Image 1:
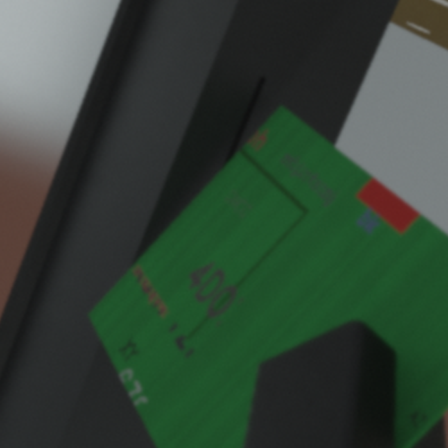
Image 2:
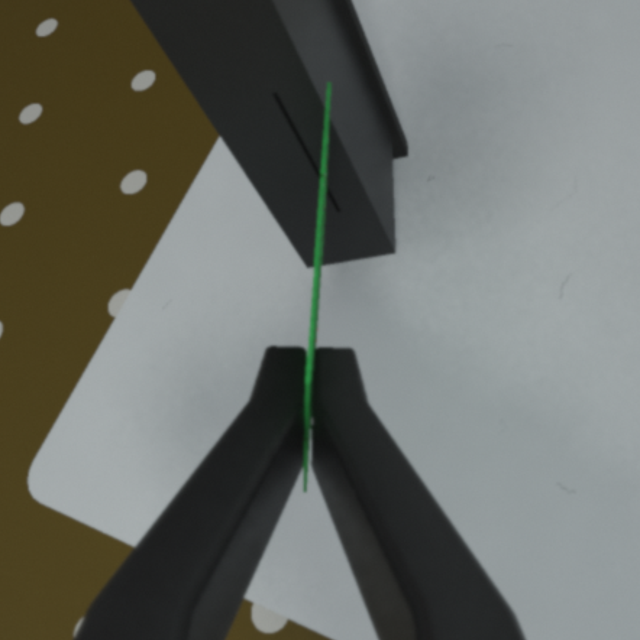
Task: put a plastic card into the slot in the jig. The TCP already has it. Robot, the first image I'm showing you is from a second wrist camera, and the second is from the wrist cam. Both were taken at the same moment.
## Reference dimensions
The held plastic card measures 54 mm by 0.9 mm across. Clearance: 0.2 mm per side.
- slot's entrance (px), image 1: (208, 209)
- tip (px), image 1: (184, 212)
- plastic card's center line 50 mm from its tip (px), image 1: (283, 333)
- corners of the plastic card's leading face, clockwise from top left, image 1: (275, 110), (278, 113), (96, 311), (92, 309)
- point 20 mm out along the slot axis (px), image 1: (246, 242)
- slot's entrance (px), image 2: (309, 157)
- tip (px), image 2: (326, 156)
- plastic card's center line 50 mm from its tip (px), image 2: (315, 306)
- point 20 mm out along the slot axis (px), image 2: (308, 215)
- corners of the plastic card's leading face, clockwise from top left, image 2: (327, 85), (330, 85), (325, 216), (322, 216)
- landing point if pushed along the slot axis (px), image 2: (326, 150)
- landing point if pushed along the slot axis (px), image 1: (180, 209)
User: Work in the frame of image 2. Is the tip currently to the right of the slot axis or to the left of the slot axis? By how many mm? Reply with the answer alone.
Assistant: right, 4.5 mm
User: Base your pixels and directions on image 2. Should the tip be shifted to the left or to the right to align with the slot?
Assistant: left
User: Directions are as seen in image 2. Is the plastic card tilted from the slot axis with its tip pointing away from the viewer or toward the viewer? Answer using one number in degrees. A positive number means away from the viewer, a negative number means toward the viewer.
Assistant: +4
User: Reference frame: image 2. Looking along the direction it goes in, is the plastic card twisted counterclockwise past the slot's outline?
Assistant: No.
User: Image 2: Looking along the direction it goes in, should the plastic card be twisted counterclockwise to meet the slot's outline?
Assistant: Yes.
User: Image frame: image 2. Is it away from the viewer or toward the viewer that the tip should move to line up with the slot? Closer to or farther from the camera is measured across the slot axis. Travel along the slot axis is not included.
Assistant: away
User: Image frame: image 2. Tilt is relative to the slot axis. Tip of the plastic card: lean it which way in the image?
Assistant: Left
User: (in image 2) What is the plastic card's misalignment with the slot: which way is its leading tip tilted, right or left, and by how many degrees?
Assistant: Right, 2 degrees
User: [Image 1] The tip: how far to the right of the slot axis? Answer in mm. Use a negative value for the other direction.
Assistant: -5.6
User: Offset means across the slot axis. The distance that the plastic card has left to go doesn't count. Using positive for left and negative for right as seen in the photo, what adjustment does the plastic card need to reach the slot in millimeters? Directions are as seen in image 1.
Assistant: -5.6 mm
